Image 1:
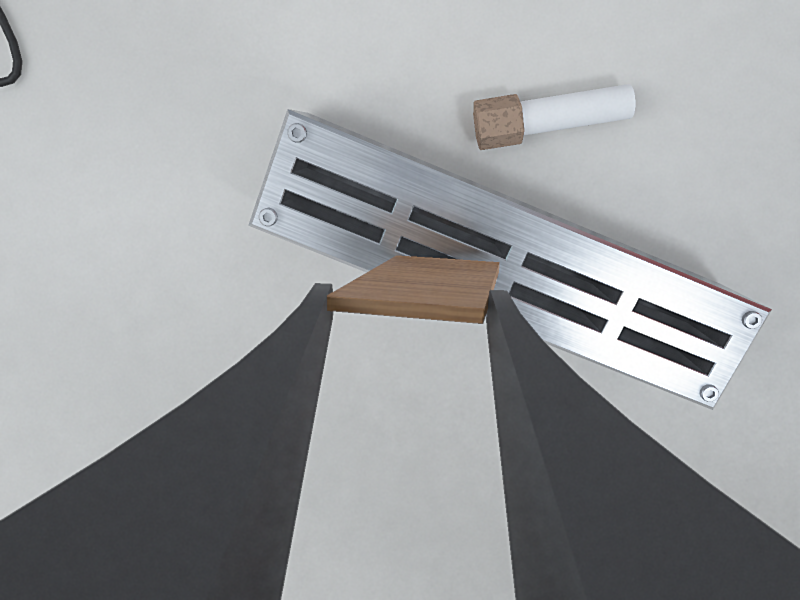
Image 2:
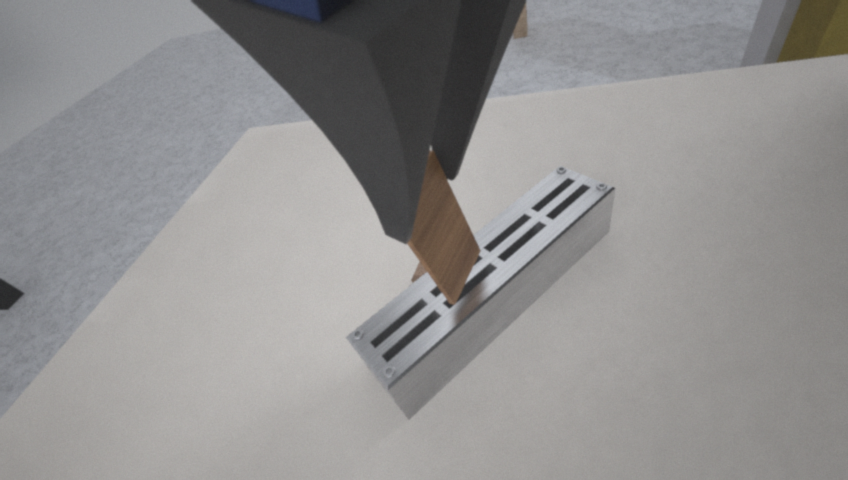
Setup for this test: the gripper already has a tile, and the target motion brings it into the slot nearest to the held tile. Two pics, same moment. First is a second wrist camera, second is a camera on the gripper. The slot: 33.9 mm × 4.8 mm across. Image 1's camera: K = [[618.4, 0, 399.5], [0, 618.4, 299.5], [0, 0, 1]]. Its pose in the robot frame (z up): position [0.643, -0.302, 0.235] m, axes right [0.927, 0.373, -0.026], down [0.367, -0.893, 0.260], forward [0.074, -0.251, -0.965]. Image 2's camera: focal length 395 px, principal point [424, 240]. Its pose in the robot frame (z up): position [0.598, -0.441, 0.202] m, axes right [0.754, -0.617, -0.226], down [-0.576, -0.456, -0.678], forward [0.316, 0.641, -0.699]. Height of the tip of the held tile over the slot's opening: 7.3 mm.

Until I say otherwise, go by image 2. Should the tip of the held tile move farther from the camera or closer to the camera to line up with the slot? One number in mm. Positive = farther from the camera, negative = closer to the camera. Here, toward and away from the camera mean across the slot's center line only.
-0.4
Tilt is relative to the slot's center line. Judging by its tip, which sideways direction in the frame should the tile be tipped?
Left
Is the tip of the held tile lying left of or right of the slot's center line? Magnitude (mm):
Left, 1.4 mm
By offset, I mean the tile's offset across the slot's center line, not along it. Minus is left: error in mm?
-1.4 mm
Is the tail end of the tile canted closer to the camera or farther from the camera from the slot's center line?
Closer
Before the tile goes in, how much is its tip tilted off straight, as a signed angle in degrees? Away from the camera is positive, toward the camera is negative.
+6°
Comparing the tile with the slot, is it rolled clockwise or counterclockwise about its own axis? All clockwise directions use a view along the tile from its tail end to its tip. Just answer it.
Counterclockwise
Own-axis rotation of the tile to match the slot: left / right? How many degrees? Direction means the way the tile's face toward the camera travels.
Left, 20 degrees
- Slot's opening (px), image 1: [447, 263]
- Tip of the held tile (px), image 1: [447, 263]
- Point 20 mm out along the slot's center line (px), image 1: [450, 277]
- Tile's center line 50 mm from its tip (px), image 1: [420, 291]
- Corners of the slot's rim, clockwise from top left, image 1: [401, 236], [498, 275], [492, 289], [395, 250]
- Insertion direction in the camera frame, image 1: [0.03, -0.26, 0.97]
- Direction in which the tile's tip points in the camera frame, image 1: [0.20, -0.19, 0.96]
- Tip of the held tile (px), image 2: [465, 276]
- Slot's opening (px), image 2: [470, 285]
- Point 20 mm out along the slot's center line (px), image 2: [464, 260]
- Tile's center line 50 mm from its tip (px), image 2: [431, 216]
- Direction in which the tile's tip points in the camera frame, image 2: [0.36, 0.56, 0.74]
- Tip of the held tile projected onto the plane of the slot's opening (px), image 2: [467, 285]
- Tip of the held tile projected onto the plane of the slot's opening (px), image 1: [445, 259]
